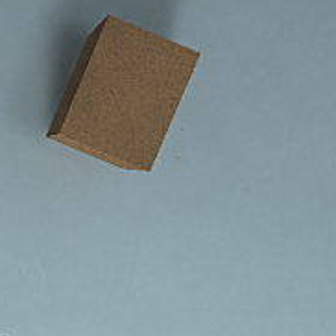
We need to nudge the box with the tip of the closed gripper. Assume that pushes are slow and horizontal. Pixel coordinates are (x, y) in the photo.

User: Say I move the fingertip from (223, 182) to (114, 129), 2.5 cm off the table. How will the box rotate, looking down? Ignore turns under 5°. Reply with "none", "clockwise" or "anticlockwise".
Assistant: clockwise
